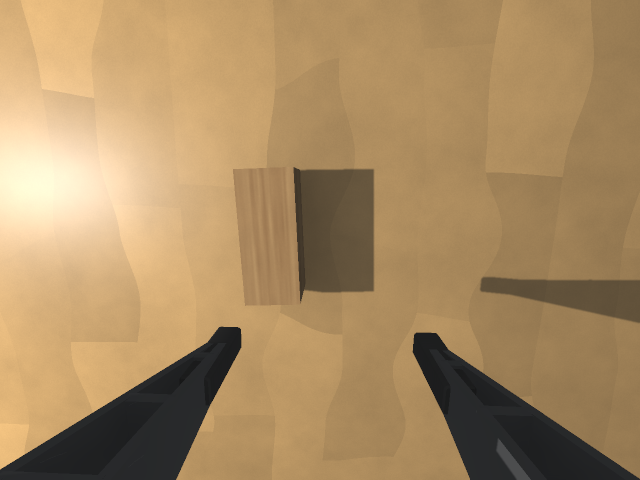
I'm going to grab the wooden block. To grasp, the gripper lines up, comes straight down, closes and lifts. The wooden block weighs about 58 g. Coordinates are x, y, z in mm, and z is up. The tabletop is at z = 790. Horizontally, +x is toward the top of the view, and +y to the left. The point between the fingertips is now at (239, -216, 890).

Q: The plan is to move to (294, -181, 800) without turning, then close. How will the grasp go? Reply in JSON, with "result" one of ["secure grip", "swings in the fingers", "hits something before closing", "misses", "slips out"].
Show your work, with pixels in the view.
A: Open fingertips: (225, 185) and (323, 187)
Their height above the table: 10 mm
Way in: clear.
The fingers overlap it by 27 mm from their tips.
Width at the pads: 32 mm
Once gripped, the pads press on it head-on.
Weight: about 58 g
Center of mass: (274, 234), 29 mm horizontally from the middle of where it's gripped
The pads can hold that.
Answer: {"result": "secure grip"}
